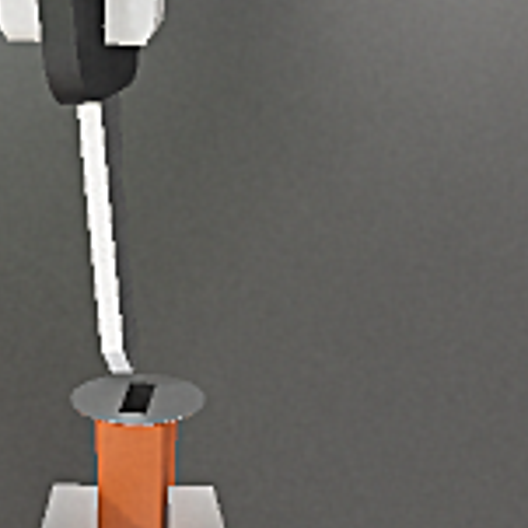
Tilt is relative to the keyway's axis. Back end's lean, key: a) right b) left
b
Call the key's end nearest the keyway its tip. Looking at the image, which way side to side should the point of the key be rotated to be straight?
Left
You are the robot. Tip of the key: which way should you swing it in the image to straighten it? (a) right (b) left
b
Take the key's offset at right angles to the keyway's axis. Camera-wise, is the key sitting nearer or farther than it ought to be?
farther
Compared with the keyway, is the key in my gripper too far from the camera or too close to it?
It's too far from the camera.
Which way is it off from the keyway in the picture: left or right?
Left
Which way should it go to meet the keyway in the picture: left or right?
Right
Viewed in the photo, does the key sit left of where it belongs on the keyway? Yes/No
Yes
